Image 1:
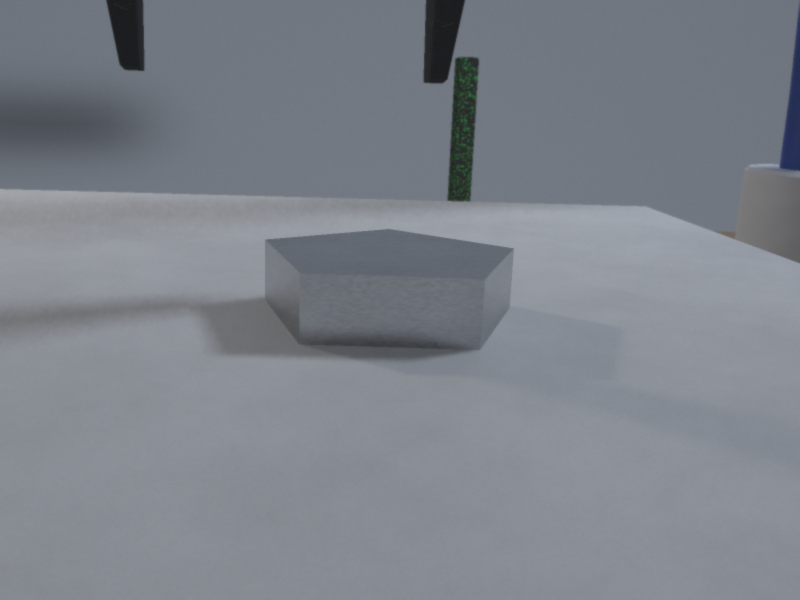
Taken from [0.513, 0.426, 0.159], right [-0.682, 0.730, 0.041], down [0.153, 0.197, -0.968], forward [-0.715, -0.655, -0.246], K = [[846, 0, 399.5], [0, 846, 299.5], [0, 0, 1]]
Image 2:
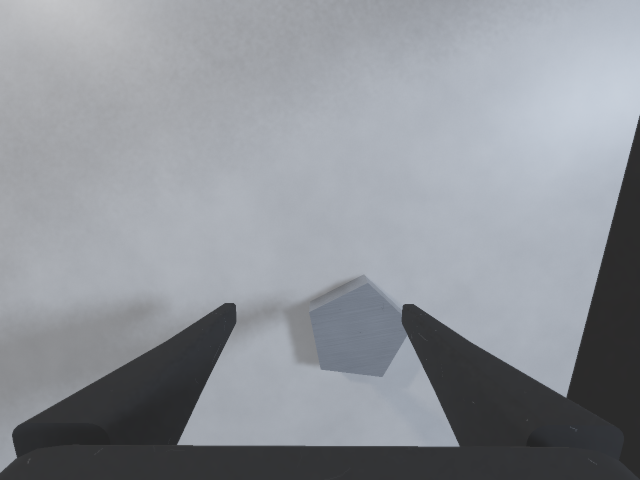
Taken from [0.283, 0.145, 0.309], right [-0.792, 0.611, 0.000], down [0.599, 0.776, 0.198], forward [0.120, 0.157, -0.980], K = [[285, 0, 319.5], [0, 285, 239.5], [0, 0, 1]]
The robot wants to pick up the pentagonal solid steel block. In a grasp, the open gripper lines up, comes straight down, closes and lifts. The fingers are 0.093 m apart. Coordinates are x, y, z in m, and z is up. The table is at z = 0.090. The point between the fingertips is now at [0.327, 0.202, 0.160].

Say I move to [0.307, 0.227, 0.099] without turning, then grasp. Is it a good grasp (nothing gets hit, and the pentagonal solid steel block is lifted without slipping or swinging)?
No

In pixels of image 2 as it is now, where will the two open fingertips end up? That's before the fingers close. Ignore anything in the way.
[300, 286] and [419, 287]

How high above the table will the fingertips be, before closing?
0.009 m

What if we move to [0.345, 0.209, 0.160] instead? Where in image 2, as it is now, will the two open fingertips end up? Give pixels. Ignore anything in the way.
[221, 340] and [383, 341]

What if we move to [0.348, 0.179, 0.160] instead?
[181, 304] and [348, 305]

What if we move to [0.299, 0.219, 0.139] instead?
[298, 293] and [446, 293]

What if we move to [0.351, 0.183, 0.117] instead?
[211, 284] and [342, 285]

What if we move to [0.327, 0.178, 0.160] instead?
[208, 281] and [378, 282]

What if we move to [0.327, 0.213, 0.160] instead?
[249, 327] and [413, 328]

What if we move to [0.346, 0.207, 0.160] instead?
[218, 338] and [380, 338]
